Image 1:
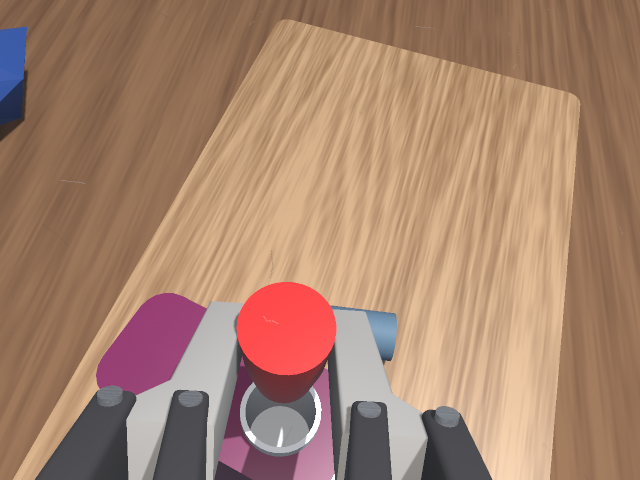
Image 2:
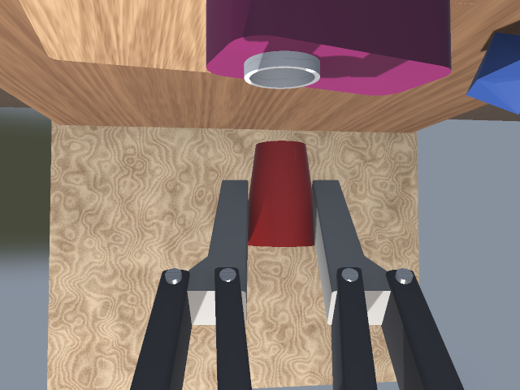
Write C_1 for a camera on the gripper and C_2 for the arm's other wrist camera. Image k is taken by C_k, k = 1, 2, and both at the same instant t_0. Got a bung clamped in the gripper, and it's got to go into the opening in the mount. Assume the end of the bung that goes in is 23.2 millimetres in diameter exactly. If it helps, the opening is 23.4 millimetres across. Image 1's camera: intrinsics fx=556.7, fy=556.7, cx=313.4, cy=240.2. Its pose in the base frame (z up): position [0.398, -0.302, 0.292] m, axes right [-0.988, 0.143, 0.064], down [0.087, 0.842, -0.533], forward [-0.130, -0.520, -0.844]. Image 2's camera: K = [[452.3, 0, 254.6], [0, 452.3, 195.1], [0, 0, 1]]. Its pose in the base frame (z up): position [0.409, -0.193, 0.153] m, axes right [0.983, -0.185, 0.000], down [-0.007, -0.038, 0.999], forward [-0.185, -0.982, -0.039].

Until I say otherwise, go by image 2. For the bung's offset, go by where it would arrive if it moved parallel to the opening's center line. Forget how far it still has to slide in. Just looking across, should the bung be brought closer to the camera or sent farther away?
closer
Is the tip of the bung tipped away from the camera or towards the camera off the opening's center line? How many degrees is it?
away, 1°
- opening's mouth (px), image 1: (280,410)
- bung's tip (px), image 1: (283,372)
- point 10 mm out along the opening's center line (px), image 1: (281,401)
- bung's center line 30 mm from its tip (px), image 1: (286,336)
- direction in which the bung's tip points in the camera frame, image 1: [-0.07, 0.52, 0.85]
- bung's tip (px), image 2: (280,145)
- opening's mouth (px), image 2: (282,78)
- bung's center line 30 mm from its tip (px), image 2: (280,227)
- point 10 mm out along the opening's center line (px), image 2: (282,106)
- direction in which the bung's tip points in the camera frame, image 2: [0.00, -1.00, 0.06]
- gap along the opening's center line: 23.2 mm
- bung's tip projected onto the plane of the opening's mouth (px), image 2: (280,82)
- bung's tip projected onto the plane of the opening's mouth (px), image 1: (282,395)
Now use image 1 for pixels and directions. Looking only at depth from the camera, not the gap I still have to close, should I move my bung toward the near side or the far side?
Toward the near side.
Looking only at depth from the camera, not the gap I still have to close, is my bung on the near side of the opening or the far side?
It's on the far side.
